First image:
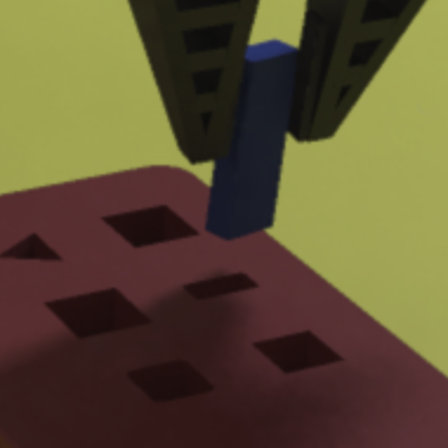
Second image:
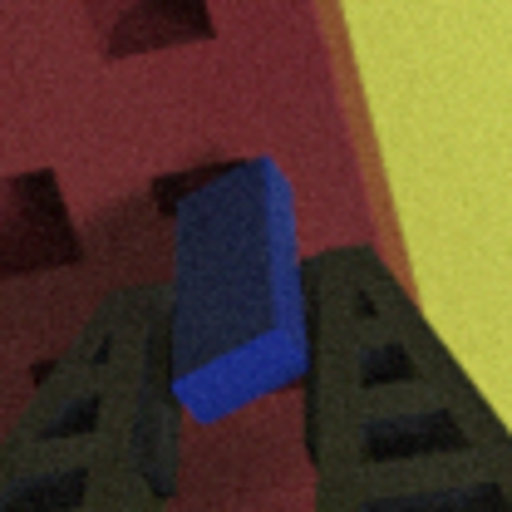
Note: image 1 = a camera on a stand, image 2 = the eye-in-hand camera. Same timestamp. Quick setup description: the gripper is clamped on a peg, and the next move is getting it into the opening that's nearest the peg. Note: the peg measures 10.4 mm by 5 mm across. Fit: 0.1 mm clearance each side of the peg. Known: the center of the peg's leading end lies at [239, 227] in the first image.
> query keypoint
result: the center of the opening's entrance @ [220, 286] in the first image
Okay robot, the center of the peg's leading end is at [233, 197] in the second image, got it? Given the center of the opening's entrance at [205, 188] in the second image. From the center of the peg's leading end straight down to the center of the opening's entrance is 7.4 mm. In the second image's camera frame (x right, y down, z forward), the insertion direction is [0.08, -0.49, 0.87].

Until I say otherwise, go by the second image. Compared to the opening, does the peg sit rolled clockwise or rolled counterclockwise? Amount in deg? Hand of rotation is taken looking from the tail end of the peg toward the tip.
17° counterclockwise
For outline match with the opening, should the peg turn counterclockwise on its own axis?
no
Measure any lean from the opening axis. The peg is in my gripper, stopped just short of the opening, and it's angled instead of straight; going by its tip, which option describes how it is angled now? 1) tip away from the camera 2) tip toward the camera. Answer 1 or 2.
1
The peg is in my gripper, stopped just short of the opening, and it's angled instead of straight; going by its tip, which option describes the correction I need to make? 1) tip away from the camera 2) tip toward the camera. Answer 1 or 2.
2
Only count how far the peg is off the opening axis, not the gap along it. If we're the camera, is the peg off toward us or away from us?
toward us
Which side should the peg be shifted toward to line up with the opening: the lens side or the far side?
the far side
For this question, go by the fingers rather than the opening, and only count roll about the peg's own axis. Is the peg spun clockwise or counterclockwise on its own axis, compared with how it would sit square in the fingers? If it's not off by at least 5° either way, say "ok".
counterclockwise
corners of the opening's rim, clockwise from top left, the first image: [180, 285], [243, 271], [261, 286], [197, 300]
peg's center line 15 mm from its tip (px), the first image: [252, 133]
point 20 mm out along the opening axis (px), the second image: [185, 307]
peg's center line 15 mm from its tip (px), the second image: [237, 286]
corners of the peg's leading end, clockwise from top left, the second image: [173, 204], [266, 151], [294, 190], [202, 241]
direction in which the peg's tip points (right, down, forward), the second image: [-0.01, -0.48, 0.88]
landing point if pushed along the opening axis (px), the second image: [239, 157]
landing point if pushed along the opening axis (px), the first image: [236, 272]
